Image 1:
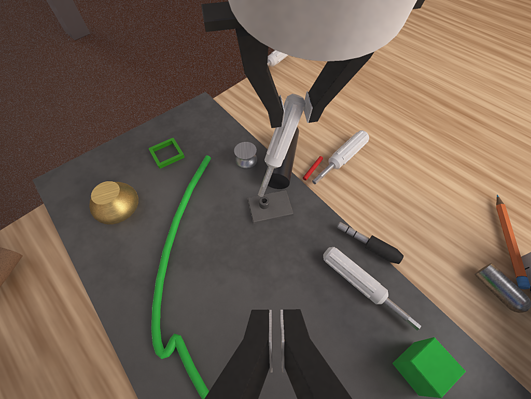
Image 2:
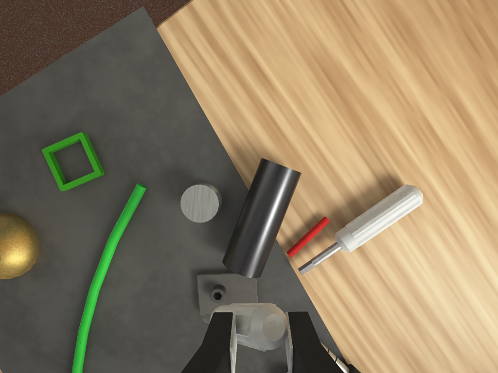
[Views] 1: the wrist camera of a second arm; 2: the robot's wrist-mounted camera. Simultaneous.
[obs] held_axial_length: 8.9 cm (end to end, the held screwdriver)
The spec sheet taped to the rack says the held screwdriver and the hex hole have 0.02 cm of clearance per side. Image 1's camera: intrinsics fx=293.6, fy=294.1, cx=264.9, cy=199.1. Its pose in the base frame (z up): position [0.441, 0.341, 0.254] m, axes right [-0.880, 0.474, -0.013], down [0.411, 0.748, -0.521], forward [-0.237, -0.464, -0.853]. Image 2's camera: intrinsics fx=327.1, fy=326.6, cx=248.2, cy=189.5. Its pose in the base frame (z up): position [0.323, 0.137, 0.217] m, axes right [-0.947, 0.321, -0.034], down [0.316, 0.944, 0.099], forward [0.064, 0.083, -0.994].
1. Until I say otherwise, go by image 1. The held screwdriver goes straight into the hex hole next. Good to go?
No. Tilt the held screwdriver's rear end 20 degrees left and 28 degrees closer to the camera, pivoting on its tip. Twist it 2 degrees counterclockwise, as seen from its rear end. Move the held screwdriver 3.2 mm right and 5.8 mm farther from the camera. Then slide it straight in.
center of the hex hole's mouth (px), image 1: (264,200)
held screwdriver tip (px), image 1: (260,195)
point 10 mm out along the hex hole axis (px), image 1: (264,195)
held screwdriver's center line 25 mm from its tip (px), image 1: (269,170)
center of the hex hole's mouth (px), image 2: (217,296)
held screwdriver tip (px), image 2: (206,318)
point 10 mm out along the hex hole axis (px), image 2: (215,303)
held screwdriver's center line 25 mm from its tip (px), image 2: (219,320)
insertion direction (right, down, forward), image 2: [0.03, -0.10, 0.99]
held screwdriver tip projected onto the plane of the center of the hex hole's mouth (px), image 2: (211,304)
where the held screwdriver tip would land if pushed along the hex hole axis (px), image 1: (261,206)
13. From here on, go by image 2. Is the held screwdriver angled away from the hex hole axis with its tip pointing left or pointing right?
left
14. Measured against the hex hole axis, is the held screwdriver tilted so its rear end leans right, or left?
right
